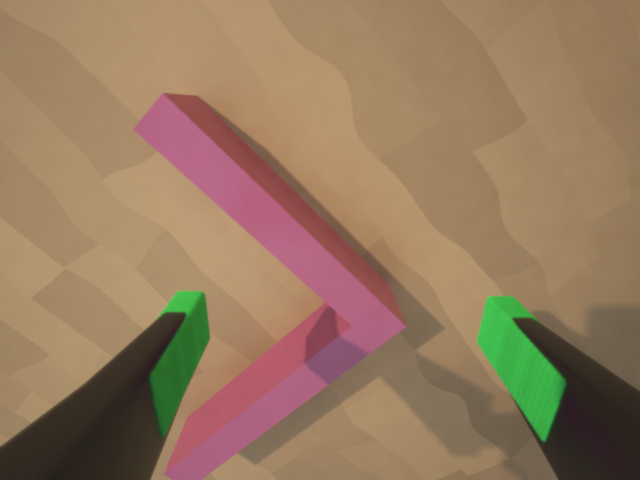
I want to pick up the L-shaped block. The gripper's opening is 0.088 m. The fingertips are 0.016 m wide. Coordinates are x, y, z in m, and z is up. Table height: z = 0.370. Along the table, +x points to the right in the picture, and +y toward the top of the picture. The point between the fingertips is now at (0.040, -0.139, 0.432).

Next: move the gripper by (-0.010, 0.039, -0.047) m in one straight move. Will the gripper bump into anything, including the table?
Yes.

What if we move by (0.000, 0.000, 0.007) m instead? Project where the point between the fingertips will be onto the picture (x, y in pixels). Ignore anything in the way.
(346, 330)

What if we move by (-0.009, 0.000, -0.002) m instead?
(317, 314)

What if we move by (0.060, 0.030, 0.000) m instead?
(554, 229)
